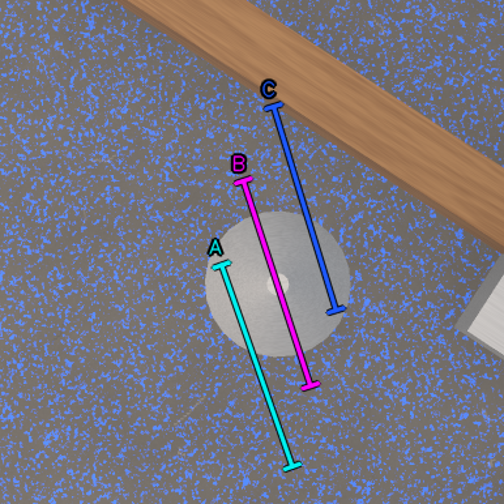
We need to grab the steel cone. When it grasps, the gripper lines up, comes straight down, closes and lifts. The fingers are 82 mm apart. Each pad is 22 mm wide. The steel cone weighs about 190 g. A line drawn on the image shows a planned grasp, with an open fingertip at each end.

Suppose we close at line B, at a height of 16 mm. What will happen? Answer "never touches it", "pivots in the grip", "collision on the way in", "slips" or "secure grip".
slips
